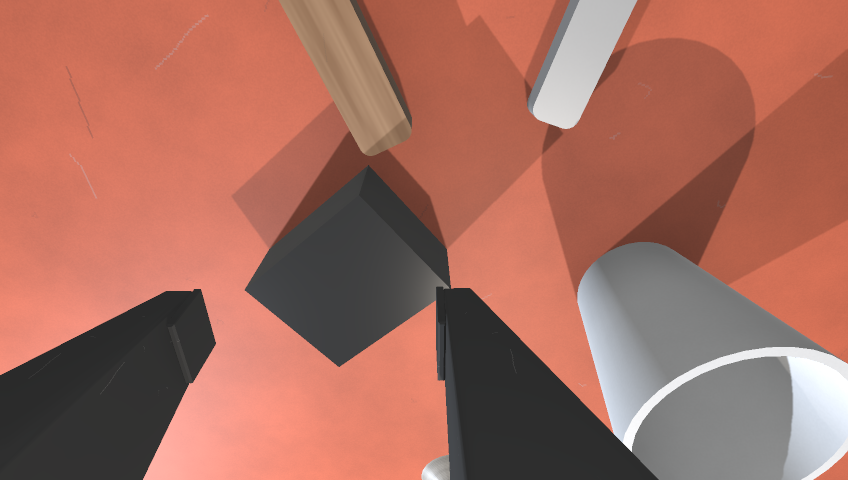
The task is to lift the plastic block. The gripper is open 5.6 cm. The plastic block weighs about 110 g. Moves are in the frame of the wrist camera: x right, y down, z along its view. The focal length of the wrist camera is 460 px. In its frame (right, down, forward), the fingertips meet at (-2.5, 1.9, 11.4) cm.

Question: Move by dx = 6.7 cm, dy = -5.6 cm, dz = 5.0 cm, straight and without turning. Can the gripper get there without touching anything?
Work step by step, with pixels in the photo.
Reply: Path of the gripper's tip: (322, 315) to (541, 136)
Height above the table: 9.8 cm to 2.9 cm
Nothing is in the way.
Answer: Yes

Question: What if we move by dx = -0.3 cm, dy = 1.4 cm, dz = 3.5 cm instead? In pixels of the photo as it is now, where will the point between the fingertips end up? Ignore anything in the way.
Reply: (337, 340)

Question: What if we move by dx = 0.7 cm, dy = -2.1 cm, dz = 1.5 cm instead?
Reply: (357, 230)

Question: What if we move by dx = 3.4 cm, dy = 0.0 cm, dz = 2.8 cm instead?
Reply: (453, 300)
